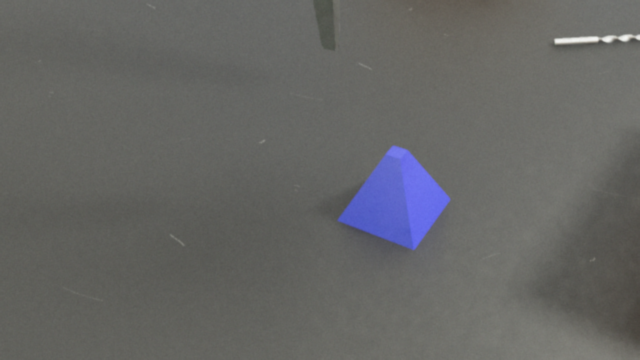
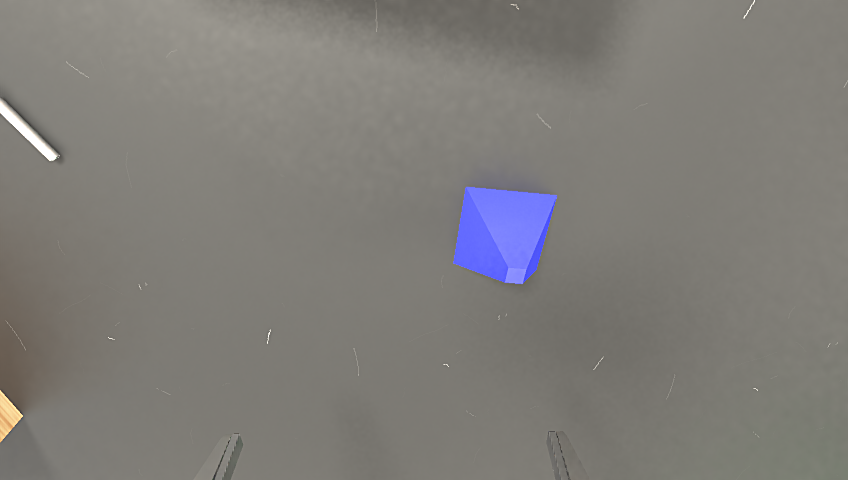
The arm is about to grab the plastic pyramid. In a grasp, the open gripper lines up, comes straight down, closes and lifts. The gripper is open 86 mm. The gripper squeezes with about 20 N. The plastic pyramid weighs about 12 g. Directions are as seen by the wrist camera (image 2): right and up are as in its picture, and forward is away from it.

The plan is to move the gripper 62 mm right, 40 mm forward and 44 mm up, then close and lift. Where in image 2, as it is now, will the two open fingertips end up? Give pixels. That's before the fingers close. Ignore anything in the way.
[451, 271] and [686, 269]

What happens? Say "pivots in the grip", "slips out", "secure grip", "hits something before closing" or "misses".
secure grip

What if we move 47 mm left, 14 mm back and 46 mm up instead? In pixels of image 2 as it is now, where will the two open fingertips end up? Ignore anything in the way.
[34, 281] and [375, 278]
